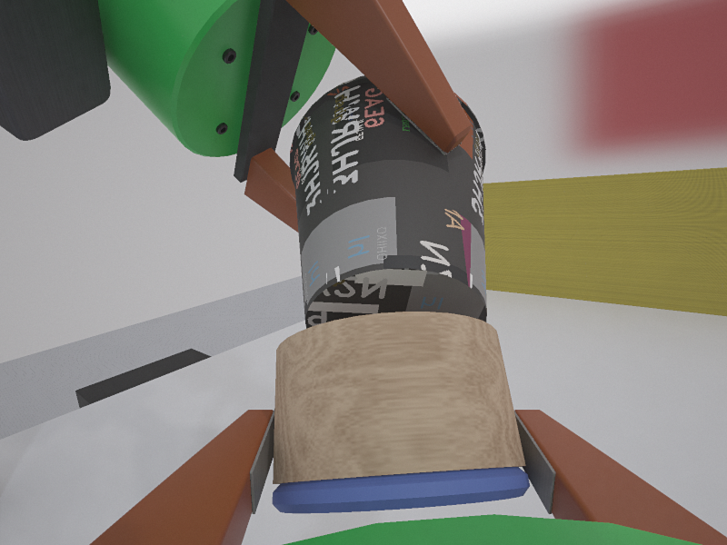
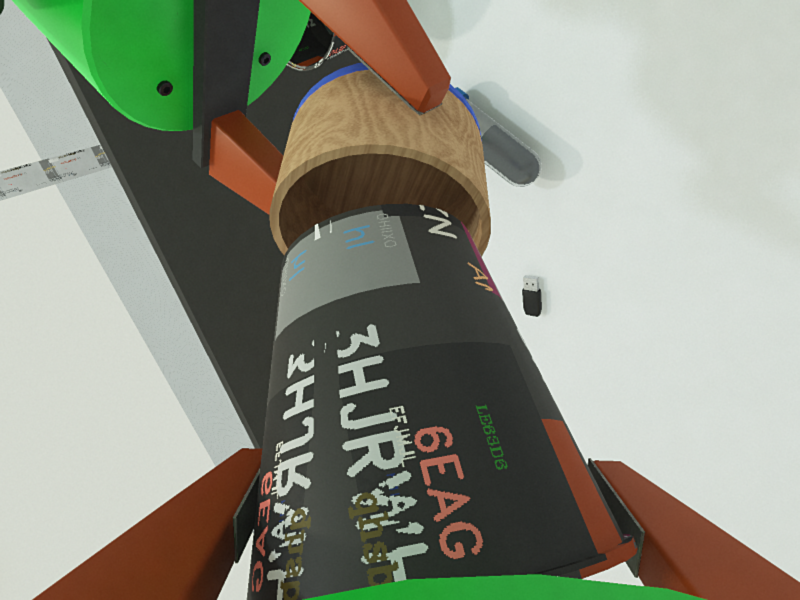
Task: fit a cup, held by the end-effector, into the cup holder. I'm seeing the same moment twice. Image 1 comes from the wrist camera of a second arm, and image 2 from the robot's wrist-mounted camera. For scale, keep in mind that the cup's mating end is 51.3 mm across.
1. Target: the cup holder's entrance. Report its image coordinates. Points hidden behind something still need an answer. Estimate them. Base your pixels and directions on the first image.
(386, 350)
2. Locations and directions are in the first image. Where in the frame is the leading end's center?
(395, 327)
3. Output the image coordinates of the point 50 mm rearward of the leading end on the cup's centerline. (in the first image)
(389, 210)
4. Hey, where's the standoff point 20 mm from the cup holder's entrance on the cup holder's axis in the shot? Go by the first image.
(380, 285)
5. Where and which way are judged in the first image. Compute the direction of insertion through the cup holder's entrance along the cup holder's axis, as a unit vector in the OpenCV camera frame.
[0.06, 0.89, -0.44]
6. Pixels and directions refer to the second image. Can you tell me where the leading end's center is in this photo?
(378, 263)
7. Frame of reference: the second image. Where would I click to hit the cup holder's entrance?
(380, 236)
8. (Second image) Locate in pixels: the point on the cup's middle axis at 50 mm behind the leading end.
(413, 452)
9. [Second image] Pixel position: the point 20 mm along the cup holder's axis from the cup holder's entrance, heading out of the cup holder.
(376, 295)
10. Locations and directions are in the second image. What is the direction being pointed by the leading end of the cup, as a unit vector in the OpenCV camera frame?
[-0.18, -0.88, 0.43]
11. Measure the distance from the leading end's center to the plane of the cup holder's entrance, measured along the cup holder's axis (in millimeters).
7.0 mm
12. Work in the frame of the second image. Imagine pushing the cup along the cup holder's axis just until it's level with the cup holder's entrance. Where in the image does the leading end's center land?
(379, 244)
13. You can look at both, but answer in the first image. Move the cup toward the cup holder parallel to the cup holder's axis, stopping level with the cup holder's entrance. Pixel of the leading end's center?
(397, 351)
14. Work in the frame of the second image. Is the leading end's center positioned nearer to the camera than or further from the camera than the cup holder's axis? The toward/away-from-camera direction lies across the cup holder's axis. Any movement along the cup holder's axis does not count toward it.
further
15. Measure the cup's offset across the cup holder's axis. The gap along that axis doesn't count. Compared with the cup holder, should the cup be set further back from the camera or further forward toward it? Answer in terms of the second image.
Further forward
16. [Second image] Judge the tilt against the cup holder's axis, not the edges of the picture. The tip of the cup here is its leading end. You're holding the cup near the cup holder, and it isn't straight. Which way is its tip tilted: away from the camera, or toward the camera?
toward
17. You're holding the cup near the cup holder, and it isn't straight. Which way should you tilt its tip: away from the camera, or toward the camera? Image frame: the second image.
away
